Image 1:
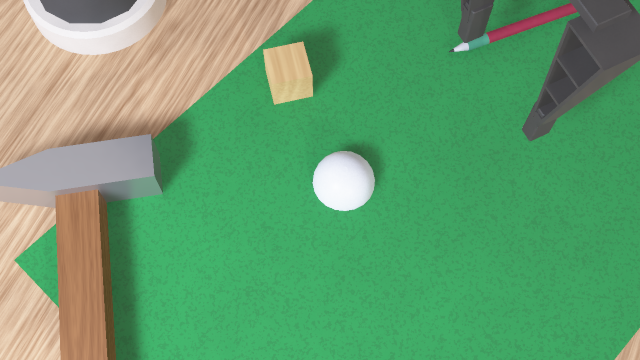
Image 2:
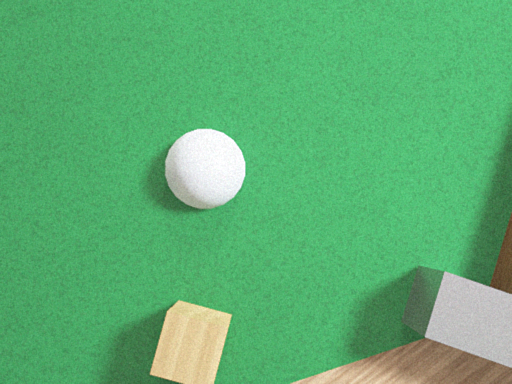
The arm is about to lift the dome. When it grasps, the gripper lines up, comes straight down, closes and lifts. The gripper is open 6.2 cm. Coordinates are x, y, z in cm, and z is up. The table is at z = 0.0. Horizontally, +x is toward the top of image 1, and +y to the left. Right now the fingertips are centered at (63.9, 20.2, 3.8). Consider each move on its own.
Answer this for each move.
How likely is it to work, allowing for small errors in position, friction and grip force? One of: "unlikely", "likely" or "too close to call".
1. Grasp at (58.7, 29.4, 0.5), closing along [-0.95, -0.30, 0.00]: too close to call
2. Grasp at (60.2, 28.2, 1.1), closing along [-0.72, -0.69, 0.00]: unlikely
